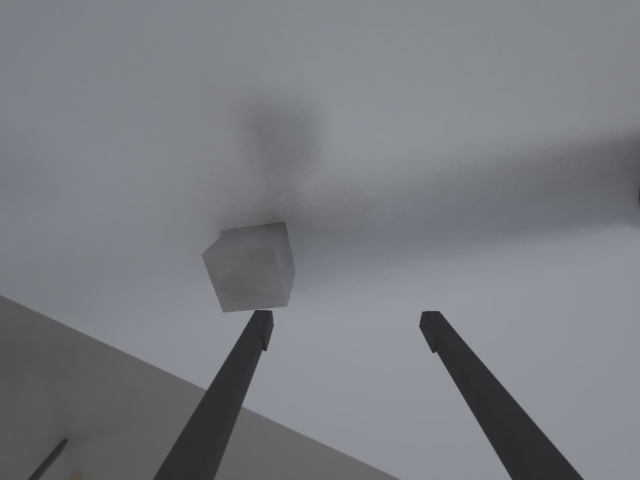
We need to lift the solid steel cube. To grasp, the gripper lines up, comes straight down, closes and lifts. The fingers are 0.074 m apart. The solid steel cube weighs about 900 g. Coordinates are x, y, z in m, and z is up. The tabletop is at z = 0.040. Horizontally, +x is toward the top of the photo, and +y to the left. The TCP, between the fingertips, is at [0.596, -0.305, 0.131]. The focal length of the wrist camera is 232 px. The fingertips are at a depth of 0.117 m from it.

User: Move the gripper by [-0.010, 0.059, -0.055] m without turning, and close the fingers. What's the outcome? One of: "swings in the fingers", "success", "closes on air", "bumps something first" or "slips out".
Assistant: success
